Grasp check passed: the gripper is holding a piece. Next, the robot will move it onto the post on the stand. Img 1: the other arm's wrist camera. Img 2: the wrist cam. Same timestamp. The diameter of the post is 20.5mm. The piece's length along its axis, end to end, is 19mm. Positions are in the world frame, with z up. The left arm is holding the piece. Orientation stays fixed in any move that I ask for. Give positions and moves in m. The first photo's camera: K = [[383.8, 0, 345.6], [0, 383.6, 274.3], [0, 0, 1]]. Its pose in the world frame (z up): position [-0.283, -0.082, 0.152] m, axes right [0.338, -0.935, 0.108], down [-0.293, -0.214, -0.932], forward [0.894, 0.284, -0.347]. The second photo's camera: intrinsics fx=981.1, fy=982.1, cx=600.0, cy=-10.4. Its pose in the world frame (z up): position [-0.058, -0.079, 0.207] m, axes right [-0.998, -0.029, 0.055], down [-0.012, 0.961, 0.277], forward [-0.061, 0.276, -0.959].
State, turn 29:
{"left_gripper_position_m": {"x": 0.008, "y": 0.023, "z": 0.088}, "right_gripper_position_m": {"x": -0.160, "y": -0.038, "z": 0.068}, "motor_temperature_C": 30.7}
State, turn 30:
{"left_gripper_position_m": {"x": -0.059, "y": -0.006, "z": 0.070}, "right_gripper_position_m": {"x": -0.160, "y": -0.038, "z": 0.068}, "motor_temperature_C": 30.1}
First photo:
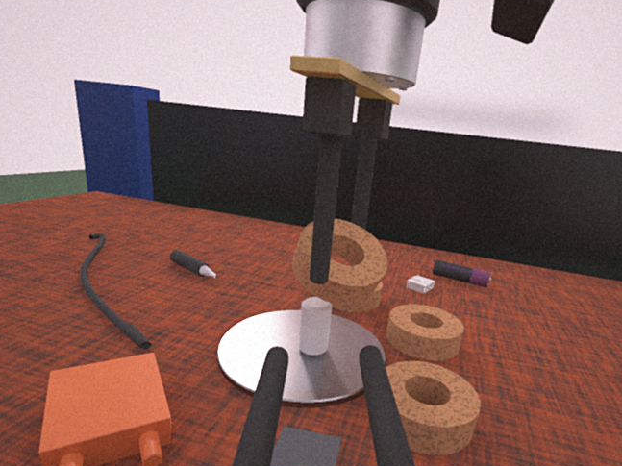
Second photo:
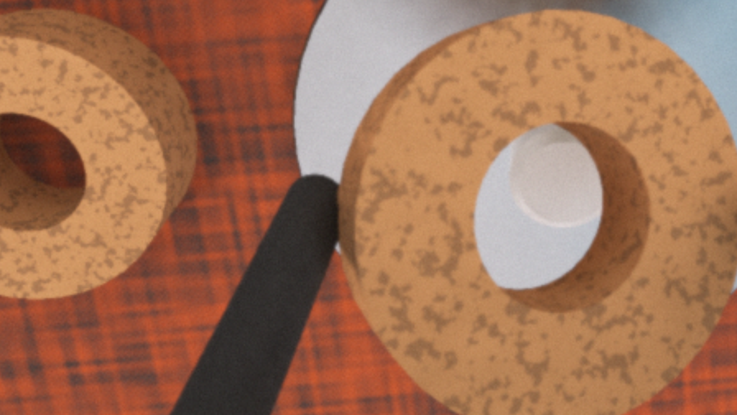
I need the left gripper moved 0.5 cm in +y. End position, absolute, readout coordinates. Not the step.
{"x": -0.059, "y": -0.001, "z": 0.070}
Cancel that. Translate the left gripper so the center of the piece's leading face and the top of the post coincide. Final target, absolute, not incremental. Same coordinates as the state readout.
{"x": -0.066, "y": 0.002, "z": 0.047}
